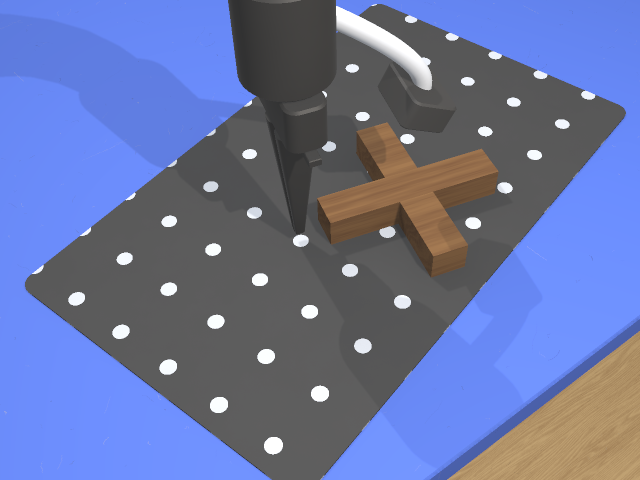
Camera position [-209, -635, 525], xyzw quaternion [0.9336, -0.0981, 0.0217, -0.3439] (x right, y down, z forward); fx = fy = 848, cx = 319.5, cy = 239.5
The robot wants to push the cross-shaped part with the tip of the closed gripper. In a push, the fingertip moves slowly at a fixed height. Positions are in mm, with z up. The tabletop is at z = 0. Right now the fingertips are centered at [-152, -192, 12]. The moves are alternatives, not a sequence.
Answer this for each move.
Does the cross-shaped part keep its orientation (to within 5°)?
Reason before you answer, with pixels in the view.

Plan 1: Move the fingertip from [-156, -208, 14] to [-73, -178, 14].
Center of mass: [407, 195]
Path: [296, 244] to [389, 199]
Looking along the push, its line passes 4 mm left of the center of mass.
That leaves almost no lever to turn it.
Answer: Yes.

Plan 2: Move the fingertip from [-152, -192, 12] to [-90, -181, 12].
Center of mass: [407, 195]
Path: [298, 229] to [370, 207]
The line of the push goes through the center of mass.
That leaves almost no lever to turn it.
Answer: Yes.

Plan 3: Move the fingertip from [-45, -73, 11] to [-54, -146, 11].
Center of mass: [407, 195]
Path: [390, 114] to [402, 171]
The line of the push goes through the center of mass.
The fingertip meets that side 74° from head-on, so it slides along it, and the force ends up right of the center of mass.
That turns it counterclockwise.
Answer: No.

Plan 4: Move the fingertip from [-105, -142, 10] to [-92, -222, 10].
Center of mass: [407, 195]
Path: [341, 179] to [380, 247]
Looking along the push, its line passes 42 mm right of the center of mass.
Pushing on the right turns it counterclockwise.
Answer: No.

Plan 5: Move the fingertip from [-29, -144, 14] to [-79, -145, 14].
Center of mass: [407, 195]
Path: [429, 162] to [372, 173]
Looking along the push, its line passes 31 mm right of the center of mass.
Pushing on the right turns it counterclockwise.
Answer: No.
